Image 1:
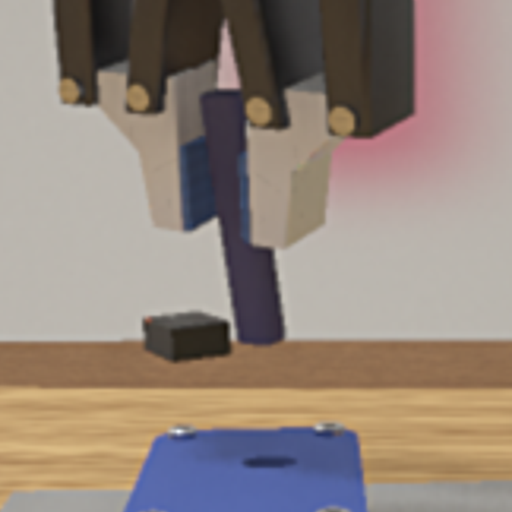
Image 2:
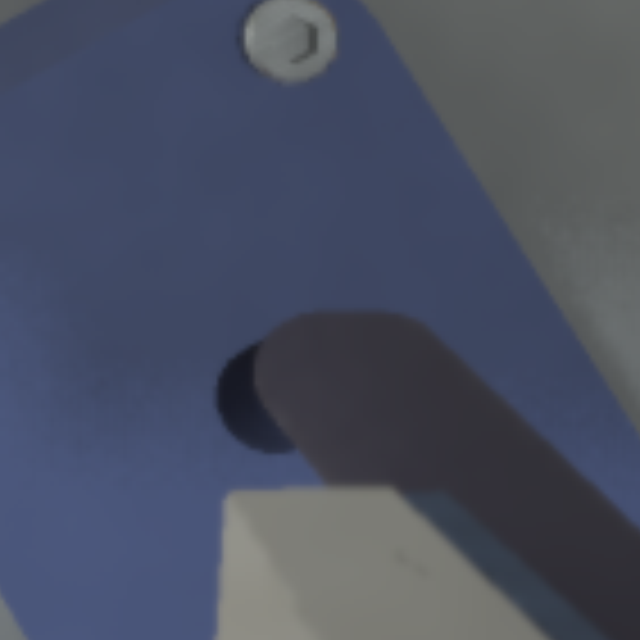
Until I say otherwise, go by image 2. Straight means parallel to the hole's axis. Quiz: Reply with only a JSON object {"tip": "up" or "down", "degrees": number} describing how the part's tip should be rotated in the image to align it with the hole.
{"tip": "down", "degrees": 11.9}
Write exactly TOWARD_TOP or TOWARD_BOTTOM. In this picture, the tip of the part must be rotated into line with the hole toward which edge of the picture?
TOWARD_BOTTOM
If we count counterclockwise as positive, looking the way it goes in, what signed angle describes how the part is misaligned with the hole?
-29.9°
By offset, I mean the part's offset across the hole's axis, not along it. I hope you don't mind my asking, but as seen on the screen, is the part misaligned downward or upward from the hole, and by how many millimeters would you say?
Upward, 6.6 mm
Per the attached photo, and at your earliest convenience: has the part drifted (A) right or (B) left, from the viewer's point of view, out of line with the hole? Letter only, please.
B
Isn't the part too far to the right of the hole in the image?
No
